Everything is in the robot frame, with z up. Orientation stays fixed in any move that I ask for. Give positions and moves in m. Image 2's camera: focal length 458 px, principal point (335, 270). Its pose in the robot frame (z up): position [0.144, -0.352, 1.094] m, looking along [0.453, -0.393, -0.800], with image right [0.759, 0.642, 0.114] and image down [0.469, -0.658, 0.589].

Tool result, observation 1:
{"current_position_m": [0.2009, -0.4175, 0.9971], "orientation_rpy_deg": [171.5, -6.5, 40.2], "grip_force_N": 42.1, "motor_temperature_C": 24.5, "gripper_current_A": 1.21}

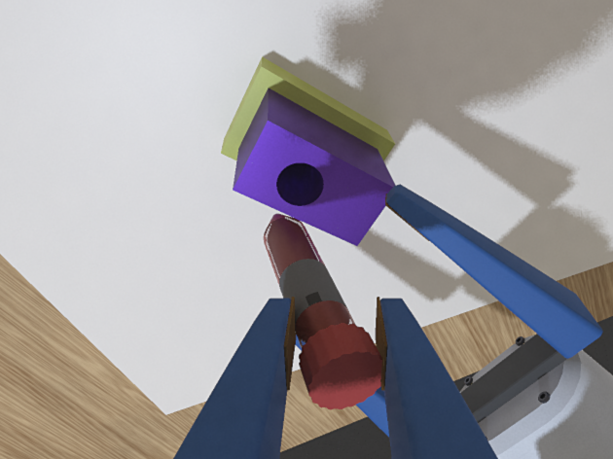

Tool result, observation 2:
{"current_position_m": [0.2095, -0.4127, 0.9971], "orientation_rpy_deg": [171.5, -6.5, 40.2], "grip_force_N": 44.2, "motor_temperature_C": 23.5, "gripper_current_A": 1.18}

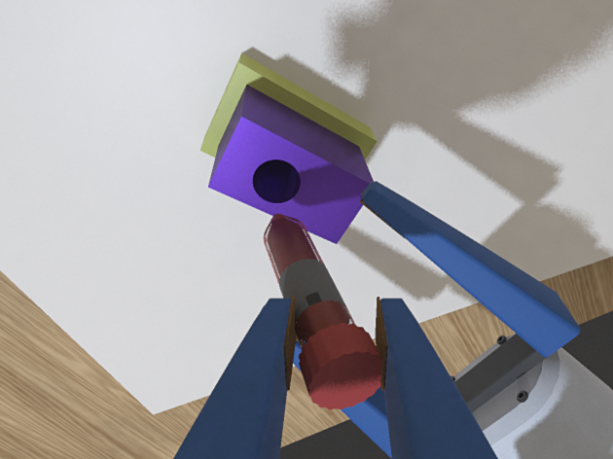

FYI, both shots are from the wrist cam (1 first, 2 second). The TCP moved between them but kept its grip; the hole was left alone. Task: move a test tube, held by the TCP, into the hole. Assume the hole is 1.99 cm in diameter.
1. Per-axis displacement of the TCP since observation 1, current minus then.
[0.0086, 0.0048, 0.0000]
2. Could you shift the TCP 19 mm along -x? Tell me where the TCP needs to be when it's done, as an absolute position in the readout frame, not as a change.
[0.1905, -0.4127, 0.9971]
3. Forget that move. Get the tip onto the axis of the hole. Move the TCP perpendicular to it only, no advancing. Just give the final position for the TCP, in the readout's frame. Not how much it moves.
[0.2056, -0.4073, 0.9971]
